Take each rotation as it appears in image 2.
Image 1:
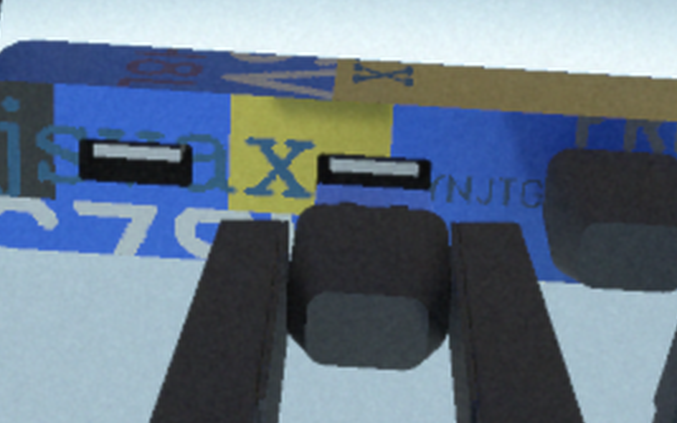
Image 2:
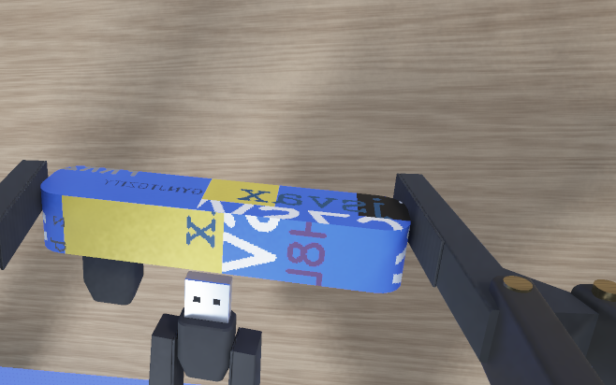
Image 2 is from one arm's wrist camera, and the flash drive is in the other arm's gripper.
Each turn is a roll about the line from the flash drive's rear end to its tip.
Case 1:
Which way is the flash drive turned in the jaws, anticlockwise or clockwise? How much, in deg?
anticlockwise, 3 degrees
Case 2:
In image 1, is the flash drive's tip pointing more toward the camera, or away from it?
away
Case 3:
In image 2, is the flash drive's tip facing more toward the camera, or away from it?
toward
